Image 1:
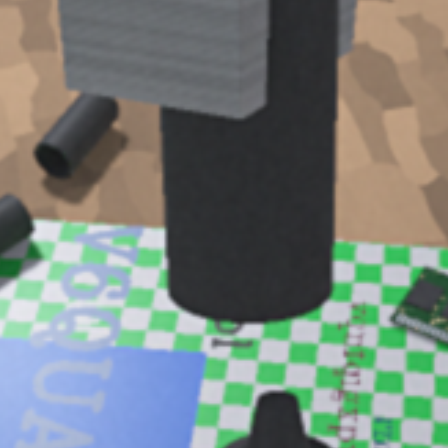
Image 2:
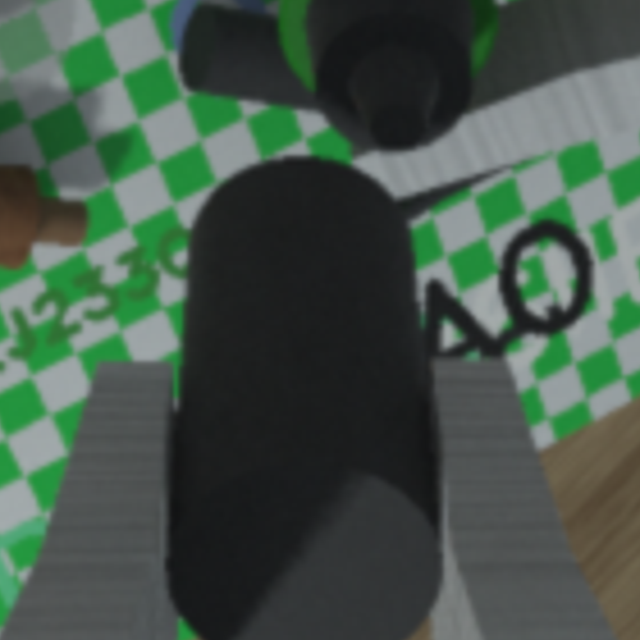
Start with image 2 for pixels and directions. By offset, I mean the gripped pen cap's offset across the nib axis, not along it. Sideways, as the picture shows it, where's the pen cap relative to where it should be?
Too far left

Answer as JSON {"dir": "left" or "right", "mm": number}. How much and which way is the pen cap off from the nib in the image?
{"dir": "left", "mm": 8.4}

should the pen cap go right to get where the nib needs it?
yes

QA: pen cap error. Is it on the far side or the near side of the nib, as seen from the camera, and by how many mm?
Far side, 6.4 mm
